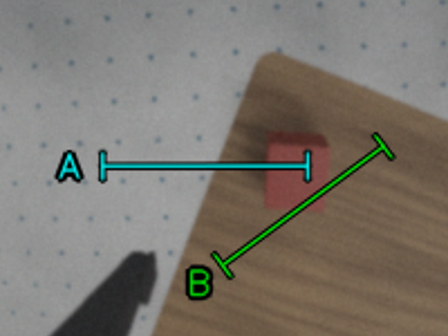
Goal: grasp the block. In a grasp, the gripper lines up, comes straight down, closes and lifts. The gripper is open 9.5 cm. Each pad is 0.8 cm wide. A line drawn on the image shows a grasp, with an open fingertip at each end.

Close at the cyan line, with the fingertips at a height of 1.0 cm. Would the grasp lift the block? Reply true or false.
false
